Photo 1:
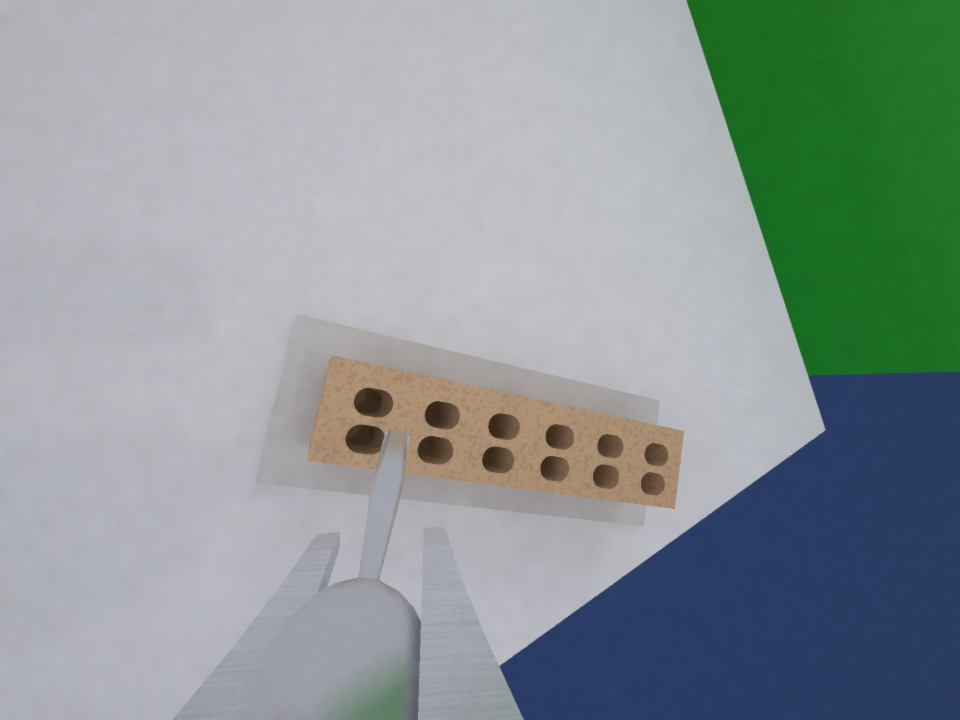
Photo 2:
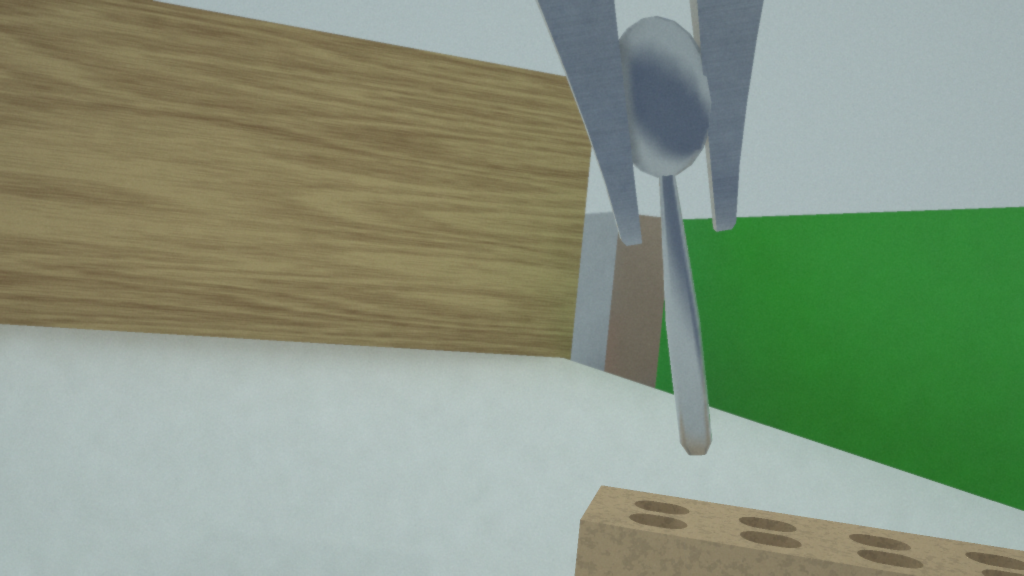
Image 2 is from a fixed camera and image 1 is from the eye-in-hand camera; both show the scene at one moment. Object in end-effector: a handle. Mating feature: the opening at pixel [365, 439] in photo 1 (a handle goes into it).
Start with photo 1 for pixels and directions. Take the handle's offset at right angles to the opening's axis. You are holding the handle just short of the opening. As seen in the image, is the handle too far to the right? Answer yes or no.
Yes

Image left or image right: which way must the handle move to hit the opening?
Image left

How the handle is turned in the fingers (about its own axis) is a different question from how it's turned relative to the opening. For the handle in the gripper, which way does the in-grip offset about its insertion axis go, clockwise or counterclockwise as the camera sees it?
clockwise

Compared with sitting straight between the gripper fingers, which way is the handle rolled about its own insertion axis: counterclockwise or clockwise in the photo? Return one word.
clockwise

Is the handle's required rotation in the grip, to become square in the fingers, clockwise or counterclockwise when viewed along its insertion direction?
Counterclockwise

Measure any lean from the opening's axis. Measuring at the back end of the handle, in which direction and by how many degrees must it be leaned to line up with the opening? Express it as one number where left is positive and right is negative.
-14°

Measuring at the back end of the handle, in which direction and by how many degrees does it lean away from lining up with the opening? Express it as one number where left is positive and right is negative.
+14°

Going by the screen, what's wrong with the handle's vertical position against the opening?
It's high

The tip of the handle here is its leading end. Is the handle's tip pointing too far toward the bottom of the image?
No

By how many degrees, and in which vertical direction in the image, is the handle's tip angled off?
16° up
